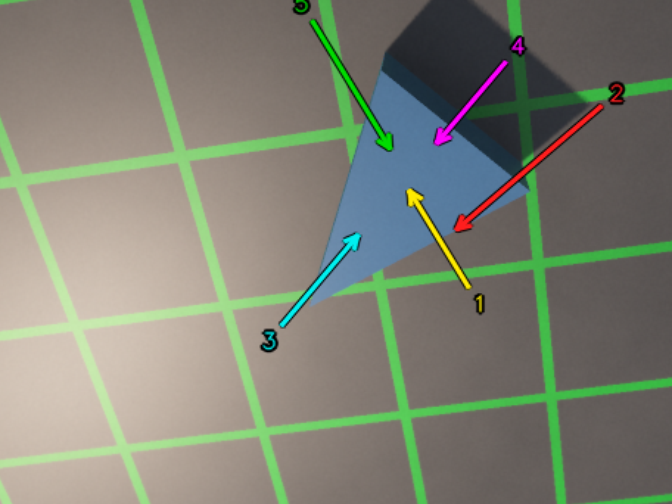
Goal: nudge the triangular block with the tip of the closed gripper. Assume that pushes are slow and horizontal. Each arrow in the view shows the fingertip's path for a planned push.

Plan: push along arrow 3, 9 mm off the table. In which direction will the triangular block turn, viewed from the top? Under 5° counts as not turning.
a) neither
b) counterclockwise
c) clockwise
a
